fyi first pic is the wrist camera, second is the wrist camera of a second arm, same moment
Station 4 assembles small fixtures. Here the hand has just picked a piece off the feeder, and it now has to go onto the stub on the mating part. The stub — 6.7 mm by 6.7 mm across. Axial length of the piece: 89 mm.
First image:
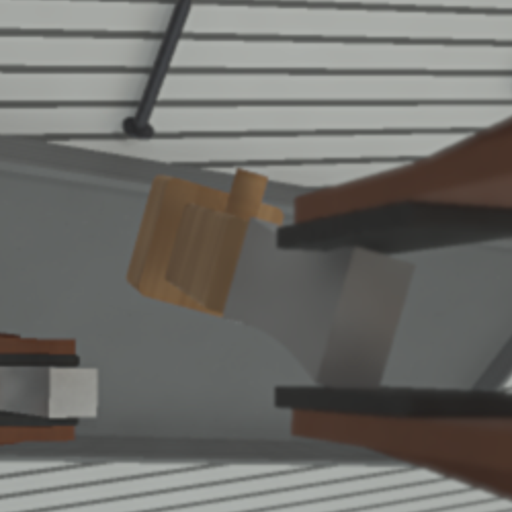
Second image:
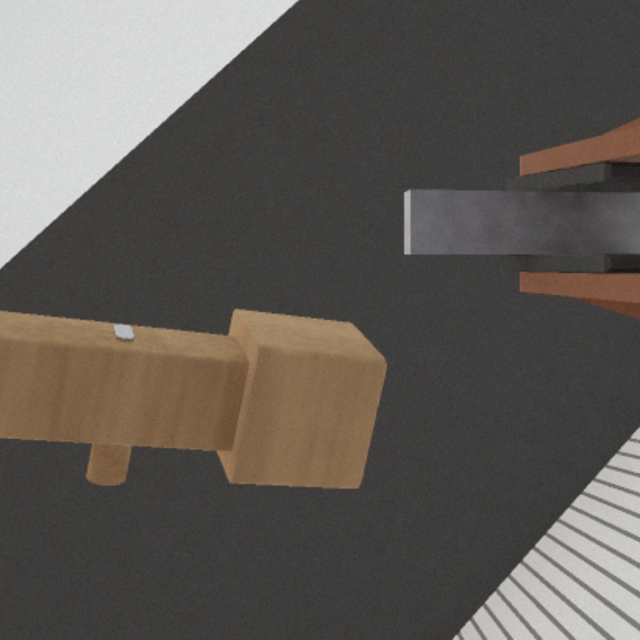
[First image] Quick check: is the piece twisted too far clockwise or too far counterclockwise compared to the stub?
clockwise
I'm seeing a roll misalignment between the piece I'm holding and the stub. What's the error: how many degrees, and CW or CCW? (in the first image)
12.7° CW
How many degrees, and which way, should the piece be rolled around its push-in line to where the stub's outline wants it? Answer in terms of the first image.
12.7° counterclockwise.
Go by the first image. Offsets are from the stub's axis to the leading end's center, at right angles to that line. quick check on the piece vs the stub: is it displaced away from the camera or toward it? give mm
away from the camera, 17.0 mm
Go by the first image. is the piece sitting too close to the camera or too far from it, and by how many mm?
too far from the camera, 17.0 mm
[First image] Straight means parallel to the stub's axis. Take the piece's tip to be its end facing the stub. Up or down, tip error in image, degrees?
Up 7.3°
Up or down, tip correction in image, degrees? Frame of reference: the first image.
Down 7.3°
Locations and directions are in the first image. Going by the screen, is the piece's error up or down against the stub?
The error is up on the screen.
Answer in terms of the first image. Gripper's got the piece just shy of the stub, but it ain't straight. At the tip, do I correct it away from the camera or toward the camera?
Toward
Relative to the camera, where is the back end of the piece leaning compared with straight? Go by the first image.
Toward the camera
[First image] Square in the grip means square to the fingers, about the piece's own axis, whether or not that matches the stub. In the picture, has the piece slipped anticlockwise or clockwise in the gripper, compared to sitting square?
clockwise
